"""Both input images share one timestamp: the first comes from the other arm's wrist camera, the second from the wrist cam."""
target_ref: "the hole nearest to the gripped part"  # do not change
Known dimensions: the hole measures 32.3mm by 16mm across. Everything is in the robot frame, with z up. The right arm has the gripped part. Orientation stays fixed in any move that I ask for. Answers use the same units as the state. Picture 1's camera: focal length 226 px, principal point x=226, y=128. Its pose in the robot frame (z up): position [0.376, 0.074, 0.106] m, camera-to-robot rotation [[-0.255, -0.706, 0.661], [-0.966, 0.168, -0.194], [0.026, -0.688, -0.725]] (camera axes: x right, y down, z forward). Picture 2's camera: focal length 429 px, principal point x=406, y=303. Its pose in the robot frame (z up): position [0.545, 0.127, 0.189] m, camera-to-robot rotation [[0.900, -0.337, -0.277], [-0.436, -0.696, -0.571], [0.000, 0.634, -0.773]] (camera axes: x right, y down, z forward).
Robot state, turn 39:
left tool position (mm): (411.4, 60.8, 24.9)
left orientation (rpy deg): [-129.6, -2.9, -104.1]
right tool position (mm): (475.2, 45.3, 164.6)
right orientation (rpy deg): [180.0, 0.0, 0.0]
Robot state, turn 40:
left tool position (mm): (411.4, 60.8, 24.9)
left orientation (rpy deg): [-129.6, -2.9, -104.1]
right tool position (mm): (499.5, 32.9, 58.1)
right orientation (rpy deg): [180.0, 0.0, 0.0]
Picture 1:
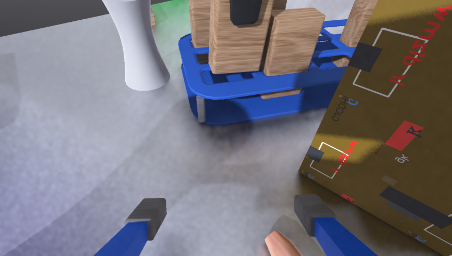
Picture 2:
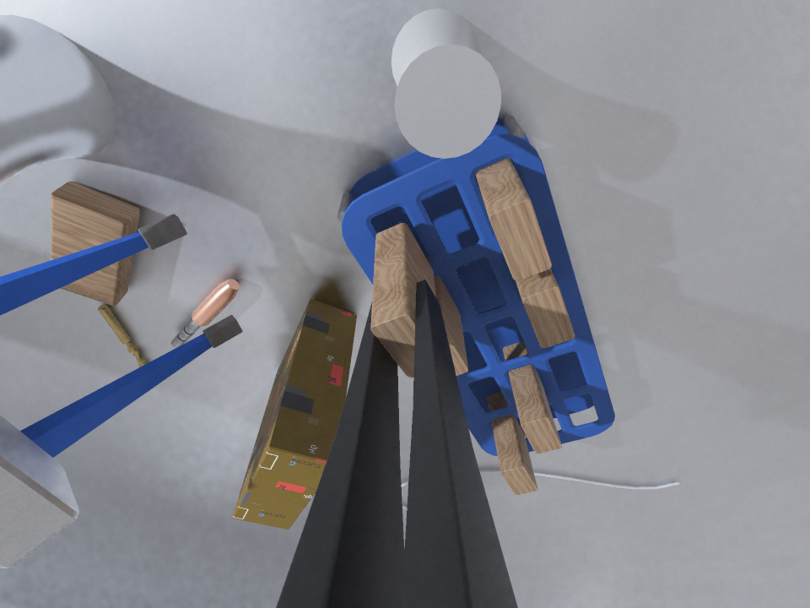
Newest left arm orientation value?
[-129.6, -2.9, -104.1]
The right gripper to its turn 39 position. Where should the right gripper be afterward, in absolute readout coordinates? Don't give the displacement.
(475.2, 45.3, 164.6)
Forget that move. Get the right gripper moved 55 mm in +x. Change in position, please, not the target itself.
(55.0, 0.0, 0.0)
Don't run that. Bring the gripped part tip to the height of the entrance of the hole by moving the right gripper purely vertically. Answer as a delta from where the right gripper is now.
(0.0, 0.0, -4.5)
